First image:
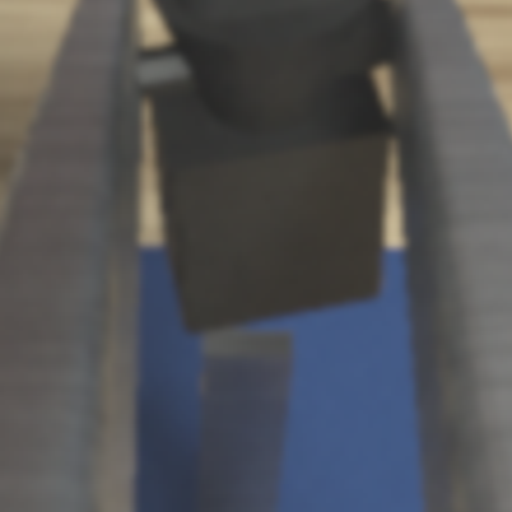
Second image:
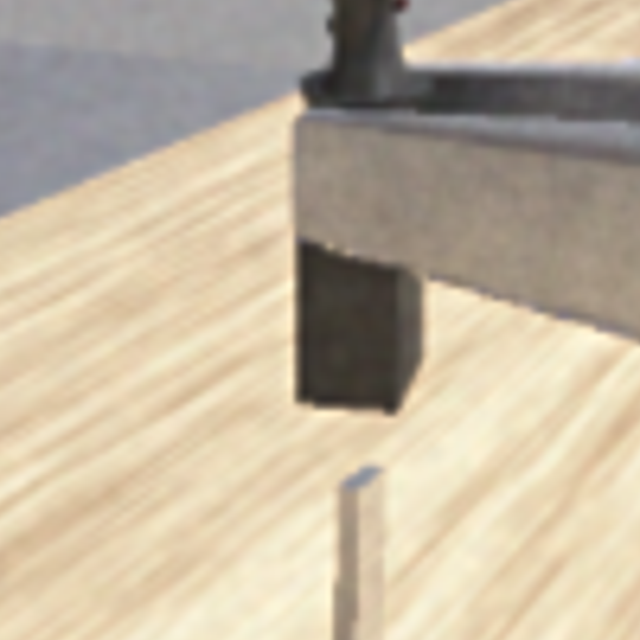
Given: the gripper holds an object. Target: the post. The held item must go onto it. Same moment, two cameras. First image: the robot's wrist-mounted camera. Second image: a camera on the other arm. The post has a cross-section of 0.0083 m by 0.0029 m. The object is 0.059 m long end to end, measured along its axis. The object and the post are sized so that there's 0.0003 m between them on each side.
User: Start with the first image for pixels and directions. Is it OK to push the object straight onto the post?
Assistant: No. Tilt the object's rear end 4 deg to the right, pivoting on its bottom. Roll it 11 deg clockwise, as seen from its rear end. Move the object 1.4 mm to the left and 1.1 mm toward the viewer. Then slide it straight on.
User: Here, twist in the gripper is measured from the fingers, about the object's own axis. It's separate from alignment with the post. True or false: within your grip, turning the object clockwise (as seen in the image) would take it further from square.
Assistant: False
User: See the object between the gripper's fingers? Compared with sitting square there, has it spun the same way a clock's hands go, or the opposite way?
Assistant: It has spun the opposite way to a clock's hands, by 11°.
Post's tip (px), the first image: (248, 342)
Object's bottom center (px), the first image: (270, 264)
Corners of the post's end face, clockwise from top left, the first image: (202, 328), (293, 329), (294, 355), (202, 354)
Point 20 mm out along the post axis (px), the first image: (258, 205)
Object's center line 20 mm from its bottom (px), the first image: (266, 112)
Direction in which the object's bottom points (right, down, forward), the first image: [0.01, 0.71, 0.71]
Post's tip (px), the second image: (362, 476)
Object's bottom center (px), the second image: (361, 383)
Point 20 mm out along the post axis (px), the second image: (366, 308)
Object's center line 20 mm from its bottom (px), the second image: (363, 215)
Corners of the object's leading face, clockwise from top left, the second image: (326, 351), (425, 360), (398, 416), (293, 407)
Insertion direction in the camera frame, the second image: [-0.02, 0.96, 0.29]
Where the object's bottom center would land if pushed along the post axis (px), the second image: (359, 470)
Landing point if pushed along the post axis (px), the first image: (264, 333)
